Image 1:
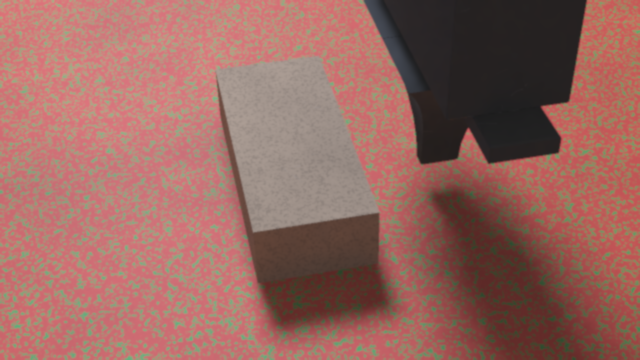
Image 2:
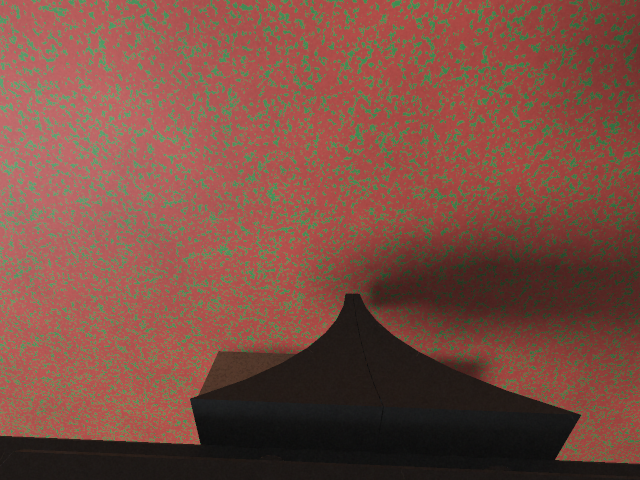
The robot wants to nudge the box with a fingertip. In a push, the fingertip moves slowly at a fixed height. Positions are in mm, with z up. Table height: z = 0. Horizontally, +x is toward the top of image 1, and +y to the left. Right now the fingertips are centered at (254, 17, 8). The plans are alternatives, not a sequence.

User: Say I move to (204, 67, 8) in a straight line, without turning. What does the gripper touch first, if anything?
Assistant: The box

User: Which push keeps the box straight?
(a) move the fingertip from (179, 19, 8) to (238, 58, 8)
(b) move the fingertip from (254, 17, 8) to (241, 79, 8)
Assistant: (a)

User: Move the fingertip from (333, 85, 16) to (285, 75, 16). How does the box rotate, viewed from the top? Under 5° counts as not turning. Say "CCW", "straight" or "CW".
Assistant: straight

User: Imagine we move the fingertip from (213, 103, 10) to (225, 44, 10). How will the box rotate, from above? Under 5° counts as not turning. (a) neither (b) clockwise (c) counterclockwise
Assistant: c

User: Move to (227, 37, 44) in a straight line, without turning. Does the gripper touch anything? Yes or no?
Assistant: No

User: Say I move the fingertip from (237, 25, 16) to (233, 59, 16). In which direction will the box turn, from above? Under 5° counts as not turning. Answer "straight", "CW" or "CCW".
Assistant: CW
